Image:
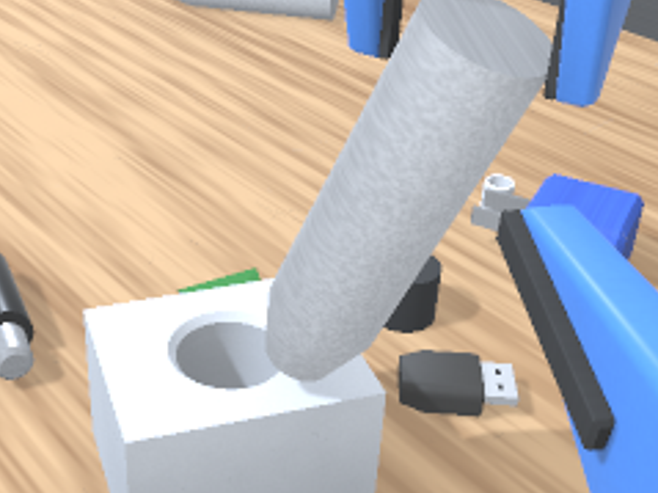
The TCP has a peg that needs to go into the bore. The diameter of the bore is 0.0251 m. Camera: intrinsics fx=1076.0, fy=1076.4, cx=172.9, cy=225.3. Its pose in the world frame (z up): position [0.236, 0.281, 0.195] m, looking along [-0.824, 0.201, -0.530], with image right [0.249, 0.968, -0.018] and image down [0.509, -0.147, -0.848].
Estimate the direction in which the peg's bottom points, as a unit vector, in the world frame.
[-0.27, -0.24, -0.93]
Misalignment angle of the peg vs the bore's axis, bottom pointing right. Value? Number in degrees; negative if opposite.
-18
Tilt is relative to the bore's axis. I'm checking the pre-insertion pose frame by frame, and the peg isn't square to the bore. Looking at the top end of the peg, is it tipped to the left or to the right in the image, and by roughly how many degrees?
To the right, about 18°
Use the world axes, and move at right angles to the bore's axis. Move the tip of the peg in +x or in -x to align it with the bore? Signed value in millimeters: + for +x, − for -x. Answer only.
-14.0
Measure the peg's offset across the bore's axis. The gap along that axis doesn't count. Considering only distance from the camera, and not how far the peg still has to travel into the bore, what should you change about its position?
Move it farther from the camera
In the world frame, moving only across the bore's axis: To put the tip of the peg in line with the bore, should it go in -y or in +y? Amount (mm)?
-y, 11.4 mm
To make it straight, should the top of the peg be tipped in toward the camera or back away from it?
It should be tipped 11 degrees back away from the camera.
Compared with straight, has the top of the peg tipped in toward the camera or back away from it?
It has tipped 11 degrees in toward the camera.
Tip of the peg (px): (298, 352)
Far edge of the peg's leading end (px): (300, 326)
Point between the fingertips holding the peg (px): (466, 75)
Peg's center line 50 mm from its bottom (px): (394, 190)
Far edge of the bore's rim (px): (232, 315)
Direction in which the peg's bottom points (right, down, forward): [-0.28, 0.69, 0.67]
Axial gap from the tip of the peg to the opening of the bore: 7.0 mm
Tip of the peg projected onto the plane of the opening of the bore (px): (297, 377)
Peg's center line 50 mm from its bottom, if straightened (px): (309, 149)
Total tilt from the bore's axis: 21 degrees
